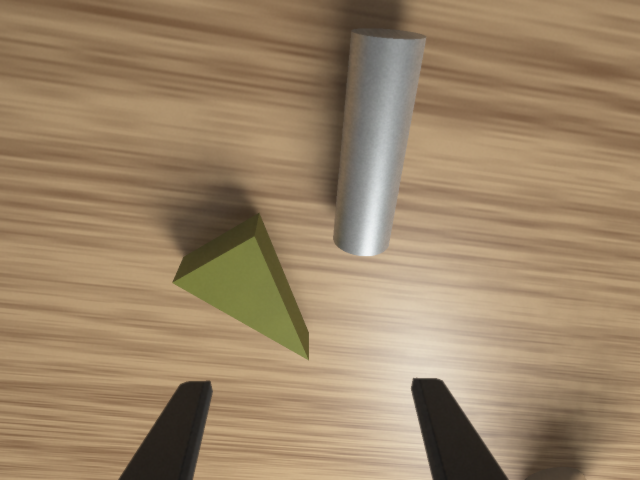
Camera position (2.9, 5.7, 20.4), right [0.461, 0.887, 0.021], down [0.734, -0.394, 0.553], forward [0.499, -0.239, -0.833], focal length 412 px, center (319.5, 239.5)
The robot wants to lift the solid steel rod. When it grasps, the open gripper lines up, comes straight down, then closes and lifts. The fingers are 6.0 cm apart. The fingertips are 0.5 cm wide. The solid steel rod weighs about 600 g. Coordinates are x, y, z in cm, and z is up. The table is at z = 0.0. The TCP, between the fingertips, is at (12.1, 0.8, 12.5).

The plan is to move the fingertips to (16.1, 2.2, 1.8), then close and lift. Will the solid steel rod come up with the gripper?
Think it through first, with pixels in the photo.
Open fingertips: (311, 255) and (419, 255)
Their height above the table: 1.8 cm
Way in: clear.
Between the pads: nothing. They close 0.5 cm to the side of it.
Answer: No
